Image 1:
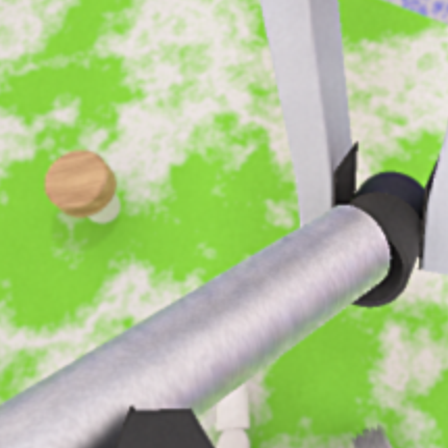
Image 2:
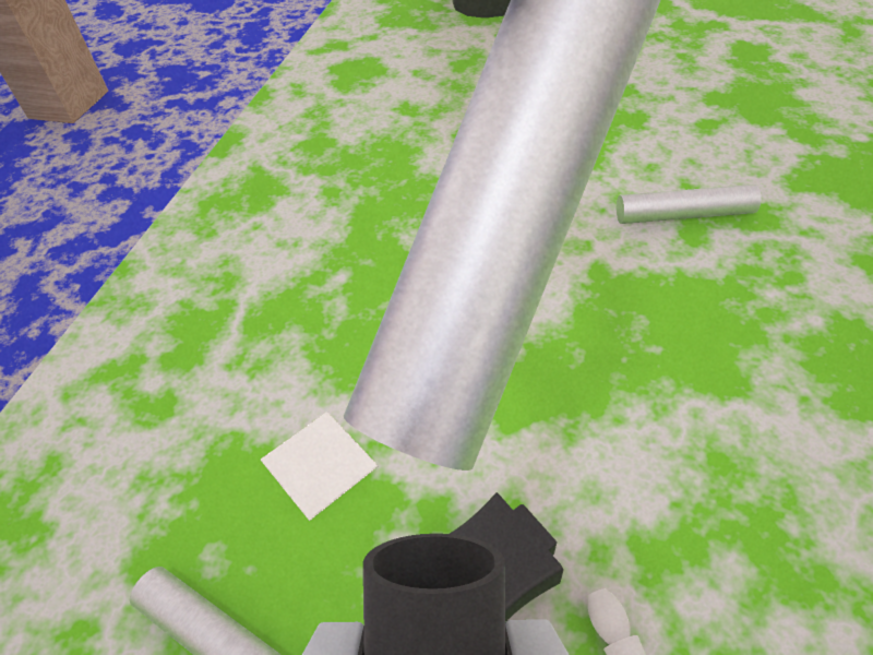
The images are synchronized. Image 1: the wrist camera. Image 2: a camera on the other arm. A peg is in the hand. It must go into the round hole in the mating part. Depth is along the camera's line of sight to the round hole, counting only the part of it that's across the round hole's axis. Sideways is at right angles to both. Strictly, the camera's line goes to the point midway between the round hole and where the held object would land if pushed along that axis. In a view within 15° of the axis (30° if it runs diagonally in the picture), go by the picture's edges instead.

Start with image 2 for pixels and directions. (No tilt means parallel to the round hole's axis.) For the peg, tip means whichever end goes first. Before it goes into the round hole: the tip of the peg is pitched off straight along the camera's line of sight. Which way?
Toward the lens
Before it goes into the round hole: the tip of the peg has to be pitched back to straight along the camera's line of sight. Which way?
Away from the lens
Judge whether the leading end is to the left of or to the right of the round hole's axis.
Left
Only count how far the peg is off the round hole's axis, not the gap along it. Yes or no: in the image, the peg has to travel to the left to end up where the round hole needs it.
No
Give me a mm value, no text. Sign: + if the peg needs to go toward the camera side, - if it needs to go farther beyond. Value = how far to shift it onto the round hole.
-17.9
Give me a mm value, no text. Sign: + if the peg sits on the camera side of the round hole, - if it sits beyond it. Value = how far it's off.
17.9
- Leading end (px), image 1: (354, 245)
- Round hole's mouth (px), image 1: (363, 266)
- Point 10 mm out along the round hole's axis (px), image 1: (352, 286)
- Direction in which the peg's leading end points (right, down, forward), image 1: [0.59, -0.29, 0.75]
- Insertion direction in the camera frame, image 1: [0.23, -0.30, 0.92]
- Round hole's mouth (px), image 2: (433, 560)
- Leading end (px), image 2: (408, 440)
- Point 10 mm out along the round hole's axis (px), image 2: (433, 498)
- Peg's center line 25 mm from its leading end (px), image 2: (480, 260)
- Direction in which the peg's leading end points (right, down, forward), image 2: [-0.37, 0.93, -0.01]
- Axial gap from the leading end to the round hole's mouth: 23.6 mm
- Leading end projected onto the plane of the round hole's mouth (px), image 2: (410, 618)
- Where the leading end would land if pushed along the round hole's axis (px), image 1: (380, 199)
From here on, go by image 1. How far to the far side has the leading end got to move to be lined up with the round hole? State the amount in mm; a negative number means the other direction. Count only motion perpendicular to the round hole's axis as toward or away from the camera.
17.8
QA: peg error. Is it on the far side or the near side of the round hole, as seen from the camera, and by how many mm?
Near side, 17.8 mm
